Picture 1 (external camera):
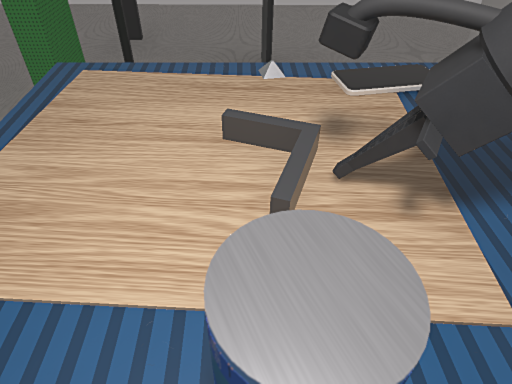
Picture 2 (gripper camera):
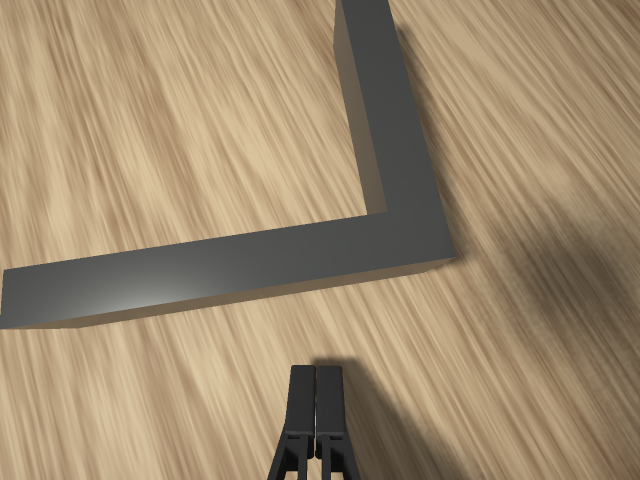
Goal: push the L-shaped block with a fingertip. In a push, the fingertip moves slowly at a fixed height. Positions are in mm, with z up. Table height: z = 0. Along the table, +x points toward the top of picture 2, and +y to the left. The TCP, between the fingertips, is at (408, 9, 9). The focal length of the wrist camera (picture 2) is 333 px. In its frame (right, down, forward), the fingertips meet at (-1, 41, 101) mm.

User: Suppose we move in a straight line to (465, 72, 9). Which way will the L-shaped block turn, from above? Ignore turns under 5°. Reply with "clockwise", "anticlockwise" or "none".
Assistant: clockwise
